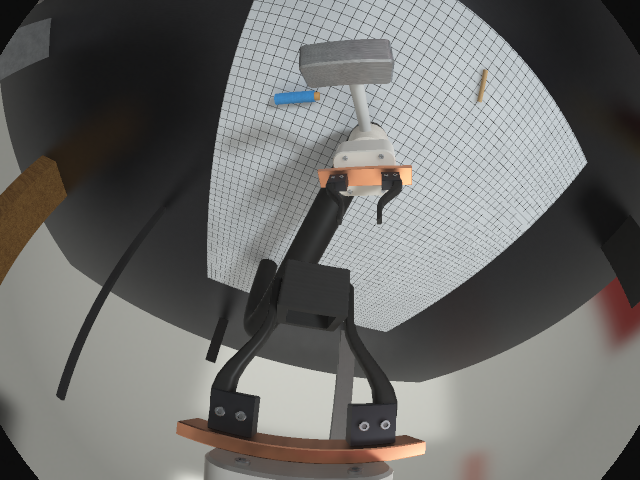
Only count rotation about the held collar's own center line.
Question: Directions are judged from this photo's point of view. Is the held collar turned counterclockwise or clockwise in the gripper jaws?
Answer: clockwise
